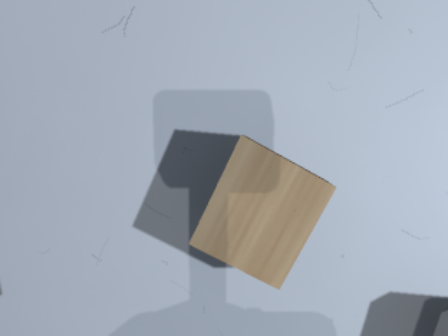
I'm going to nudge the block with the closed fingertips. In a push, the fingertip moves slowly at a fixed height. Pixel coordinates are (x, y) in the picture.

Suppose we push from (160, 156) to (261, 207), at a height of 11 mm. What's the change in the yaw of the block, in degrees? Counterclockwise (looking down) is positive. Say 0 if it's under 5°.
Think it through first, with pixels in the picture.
In the picture, it goes mostly right.
The center of mass is at (261, 210).
The push's line passes through the center of mass.
Pushing right, through the center of mass, slides it with almost no turn.
Answer: 0
